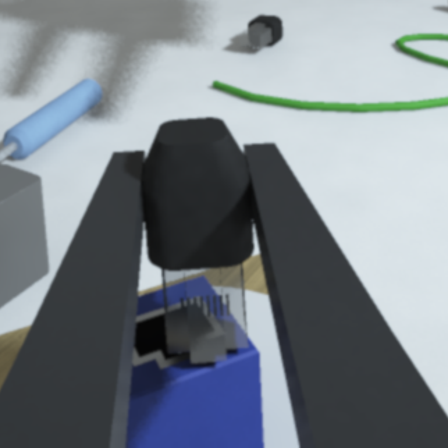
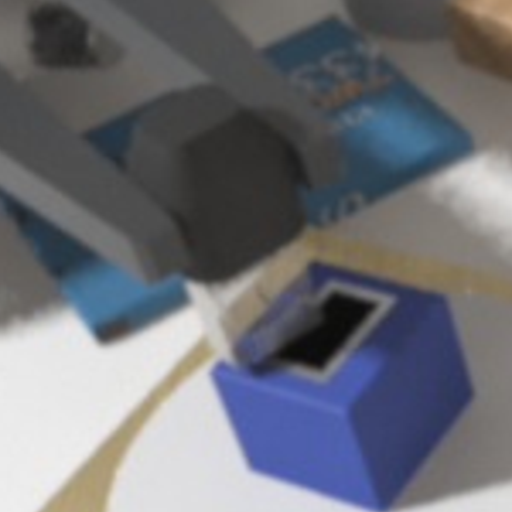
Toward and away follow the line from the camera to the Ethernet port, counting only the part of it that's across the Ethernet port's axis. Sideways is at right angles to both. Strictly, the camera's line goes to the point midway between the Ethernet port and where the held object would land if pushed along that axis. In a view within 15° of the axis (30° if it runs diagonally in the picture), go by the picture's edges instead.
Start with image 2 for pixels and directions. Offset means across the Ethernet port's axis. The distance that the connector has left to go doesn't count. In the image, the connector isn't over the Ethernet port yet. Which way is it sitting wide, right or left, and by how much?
Left, 6.6 mm

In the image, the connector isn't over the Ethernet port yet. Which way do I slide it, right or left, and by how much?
Right, 6.6 mm

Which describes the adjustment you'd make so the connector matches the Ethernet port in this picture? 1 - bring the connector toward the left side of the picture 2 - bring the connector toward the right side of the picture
2

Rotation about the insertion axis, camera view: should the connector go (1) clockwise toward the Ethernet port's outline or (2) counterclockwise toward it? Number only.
2

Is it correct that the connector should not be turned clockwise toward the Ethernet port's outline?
Yes
